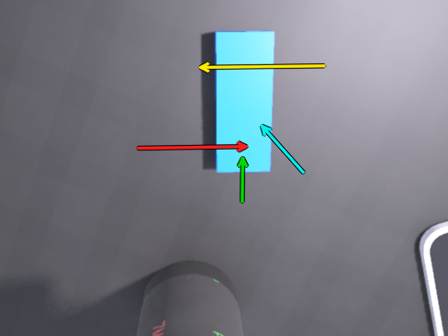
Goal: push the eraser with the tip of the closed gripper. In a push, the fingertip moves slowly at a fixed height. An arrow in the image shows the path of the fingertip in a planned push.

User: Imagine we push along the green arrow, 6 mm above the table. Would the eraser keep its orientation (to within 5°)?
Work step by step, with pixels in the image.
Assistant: The push goes from (242, 201) to (242, 158).
In the image, it goes mostly up.
The center of mass is at (243, 102).
The push's line passes through the center of mass.
Pushing up, through the center of mass, slides it with almost no turn.
Answer: Yes
